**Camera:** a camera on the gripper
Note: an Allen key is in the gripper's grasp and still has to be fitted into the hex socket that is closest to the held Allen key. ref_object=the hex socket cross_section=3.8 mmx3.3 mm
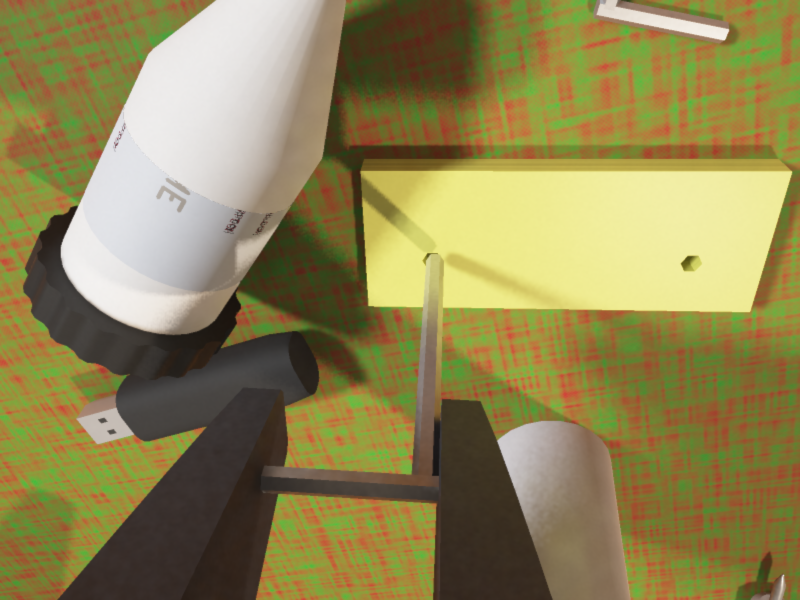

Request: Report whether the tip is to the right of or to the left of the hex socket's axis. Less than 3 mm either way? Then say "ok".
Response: ok
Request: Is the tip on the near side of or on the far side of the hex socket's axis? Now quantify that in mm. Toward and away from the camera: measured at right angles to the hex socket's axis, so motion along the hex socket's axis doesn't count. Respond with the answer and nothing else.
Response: near side, 1.9 mm
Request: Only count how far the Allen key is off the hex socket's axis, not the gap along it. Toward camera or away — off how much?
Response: 1.9 mm toward the camera.
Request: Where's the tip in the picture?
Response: (435, 260)
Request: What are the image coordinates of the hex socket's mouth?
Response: (432, 260)
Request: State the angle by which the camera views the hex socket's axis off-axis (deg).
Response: 29.7 deg
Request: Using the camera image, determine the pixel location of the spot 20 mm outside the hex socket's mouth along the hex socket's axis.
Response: (429, 322)
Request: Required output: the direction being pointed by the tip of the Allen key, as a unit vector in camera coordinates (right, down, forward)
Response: [0.07, -0.54, 0.84]
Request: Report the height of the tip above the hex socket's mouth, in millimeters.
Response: 3.0 mm
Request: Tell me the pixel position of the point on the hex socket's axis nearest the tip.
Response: (432, 269)
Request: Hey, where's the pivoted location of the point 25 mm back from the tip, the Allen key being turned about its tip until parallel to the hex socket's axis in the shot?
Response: (431, 343)
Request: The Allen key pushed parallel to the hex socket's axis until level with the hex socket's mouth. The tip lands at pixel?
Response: (435, 252)
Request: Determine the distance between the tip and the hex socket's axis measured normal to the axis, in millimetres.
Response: 1.9 mm
